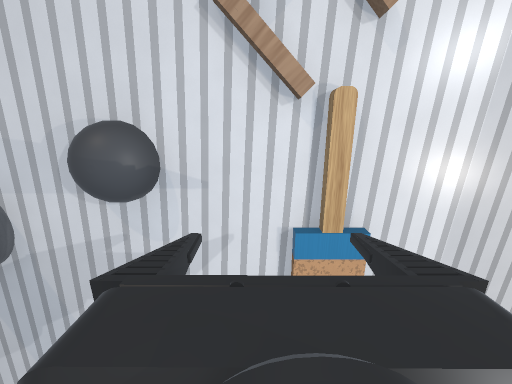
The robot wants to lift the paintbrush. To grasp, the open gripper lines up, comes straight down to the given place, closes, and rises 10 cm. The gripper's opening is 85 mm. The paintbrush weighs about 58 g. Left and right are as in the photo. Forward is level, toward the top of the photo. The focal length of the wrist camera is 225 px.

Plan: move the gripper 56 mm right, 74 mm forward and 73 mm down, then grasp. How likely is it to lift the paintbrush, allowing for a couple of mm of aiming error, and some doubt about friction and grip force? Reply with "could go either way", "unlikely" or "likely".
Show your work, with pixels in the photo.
Open fingertips: (287, 111) and (394, 111)
Their height above the table: 5 mm
Way in: clear.
The fingers overlap it by 7 mm from their tips.
Width at the pads: 17 mm
Once gripped, the pads press on it head-on.
Weight: about 58 g
Center of mass: (330, 232), 105 mm horizontally from the middle of where it's gripped
The pads can hold that.
Answer: likely

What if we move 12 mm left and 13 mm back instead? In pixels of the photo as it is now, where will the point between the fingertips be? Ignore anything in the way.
(255, 257)

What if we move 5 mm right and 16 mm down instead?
(281, 225)

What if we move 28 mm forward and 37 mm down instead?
(272, 176)

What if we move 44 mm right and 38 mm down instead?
(332, 213)

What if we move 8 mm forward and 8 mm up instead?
(276, 229)

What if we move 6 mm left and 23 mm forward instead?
(265, 199)
